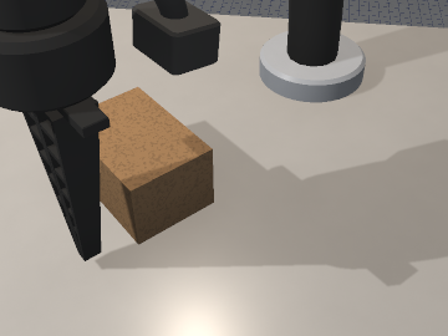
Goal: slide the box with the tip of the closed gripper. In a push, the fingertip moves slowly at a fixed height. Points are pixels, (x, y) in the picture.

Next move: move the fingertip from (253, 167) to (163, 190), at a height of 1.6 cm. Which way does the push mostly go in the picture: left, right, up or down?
left

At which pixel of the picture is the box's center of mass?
(138, 160)

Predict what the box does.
It slides, and turns clockwise by about 30° (seen from above).
